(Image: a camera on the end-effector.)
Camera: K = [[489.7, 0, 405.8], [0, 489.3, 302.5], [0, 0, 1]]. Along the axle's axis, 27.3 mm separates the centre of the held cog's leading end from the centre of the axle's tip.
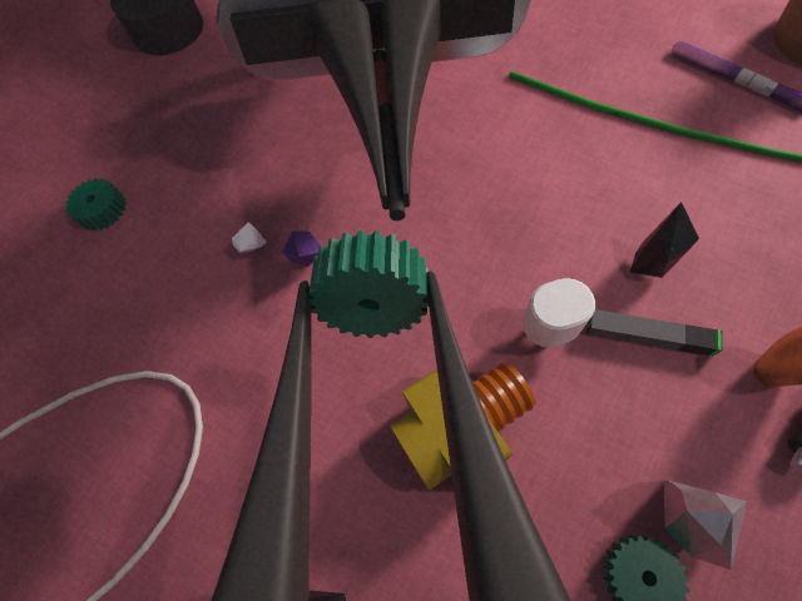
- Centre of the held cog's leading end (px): (370, 270)
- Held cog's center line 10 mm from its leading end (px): (369, 297)
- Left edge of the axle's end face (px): (389, 216)
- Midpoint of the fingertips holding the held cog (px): (368, 282)
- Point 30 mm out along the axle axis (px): (405, 286)
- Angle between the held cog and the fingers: 6.0 degrees
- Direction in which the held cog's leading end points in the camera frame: [0.00, -0.81, 0.59]
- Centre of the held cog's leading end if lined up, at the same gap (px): (404, 279)
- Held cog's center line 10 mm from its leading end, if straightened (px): (372, 297)
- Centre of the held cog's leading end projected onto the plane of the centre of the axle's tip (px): (366, 204)

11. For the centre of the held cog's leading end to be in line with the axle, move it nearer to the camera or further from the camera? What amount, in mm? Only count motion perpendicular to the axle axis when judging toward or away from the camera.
6 mm further

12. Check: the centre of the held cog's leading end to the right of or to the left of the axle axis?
Left

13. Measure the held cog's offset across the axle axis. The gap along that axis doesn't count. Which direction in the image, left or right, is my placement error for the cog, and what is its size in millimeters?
Left, 10 mm

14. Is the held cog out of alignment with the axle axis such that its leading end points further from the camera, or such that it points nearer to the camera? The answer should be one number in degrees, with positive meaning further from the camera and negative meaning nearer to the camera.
2.3

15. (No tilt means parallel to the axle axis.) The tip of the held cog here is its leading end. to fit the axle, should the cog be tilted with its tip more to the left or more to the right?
left
